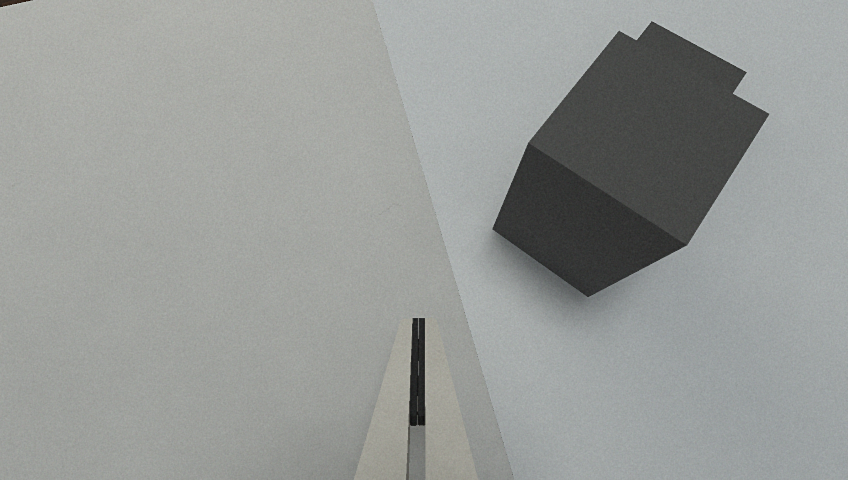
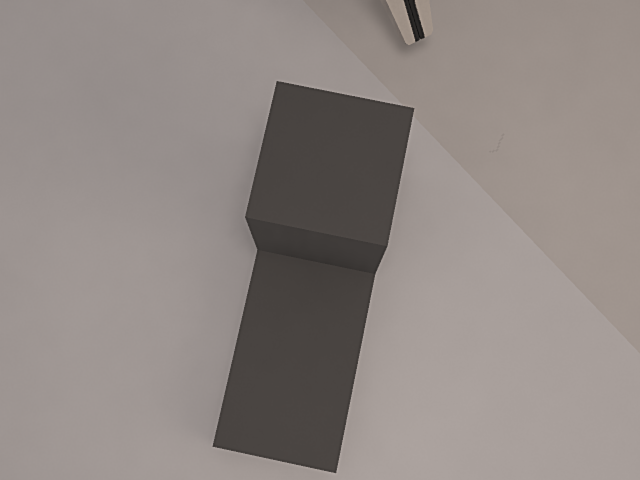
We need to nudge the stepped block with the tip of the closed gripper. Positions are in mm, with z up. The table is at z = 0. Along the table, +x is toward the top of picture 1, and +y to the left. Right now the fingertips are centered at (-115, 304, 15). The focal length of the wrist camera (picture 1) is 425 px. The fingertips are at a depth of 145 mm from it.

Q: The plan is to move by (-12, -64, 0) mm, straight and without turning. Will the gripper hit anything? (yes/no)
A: no

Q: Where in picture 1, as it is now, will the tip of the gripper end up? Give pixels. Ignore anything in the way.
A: (611, 359)
